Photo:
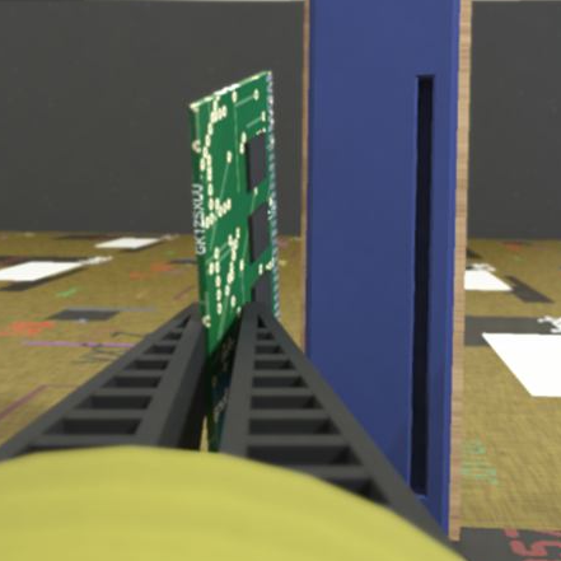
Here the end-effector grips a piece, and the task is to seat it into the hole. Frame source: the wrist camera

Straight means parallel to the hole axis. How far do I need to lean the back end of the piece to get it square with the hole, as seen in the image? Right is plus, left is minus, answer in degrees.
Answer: 4°
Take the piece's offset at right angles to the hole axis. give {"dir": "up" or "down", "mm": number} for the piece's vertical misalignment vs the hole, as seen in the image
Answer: {"dir": "up", "mm": 1.0}
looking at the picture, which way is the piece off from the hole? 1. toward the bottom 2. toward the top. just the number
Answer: 2
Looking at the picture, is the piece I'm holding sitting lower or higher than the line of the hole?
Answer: higher
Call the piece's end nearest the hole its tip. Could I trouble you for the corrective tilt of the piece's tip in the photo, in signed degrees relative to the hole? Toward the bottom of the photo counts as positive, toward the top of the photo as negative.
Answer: +12°
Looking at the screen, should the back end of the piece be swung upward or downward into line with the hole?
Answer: upward
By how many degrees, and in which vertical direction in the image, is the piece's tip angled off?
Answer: 12° up
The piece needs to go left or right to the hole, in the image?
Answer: Right
